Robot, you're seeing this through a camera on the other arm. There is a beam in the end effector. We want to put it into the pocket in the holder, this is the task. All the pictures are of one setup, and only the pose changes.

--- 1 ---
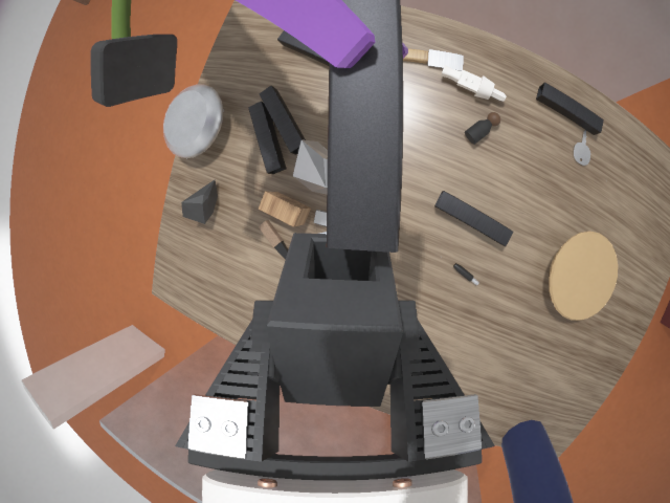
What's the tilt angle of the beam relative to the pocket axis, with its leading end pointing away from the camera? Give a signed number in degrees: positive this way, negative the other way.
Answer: -20
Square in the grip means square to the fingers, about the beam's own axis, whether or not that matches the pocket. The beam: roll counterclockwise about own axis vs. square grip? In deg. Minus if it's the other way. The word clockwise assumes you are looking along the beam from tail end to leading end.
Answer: 19
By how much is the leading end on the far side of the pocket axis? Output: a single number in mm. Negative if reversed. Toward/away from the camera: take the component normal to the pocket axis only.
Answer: -2
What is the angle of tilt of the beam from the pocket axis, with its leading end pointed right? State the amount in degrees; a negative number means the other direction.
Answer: 2

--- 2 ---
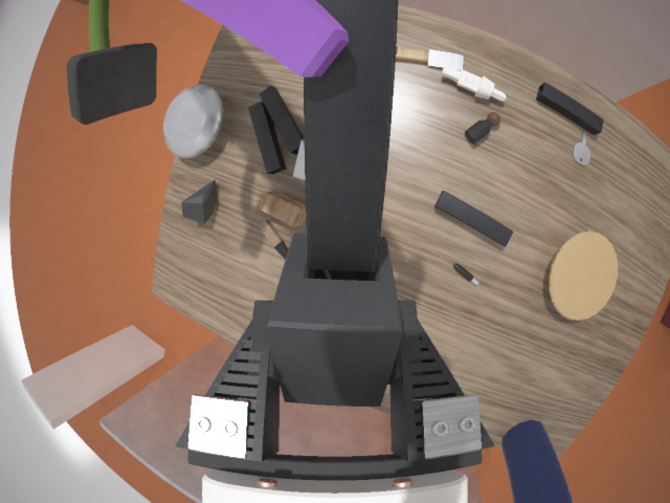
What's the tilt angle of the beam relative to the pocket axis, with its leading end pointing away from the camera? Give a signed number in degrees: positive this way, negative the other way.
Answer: 0
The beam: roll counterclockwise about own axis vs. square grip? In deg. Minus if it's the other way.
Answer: 28
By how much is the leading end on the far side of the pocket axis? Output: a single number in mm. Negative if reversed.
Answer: 0
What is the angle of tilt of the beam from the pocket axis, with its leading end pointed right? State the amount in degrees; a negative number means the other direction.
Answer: 0
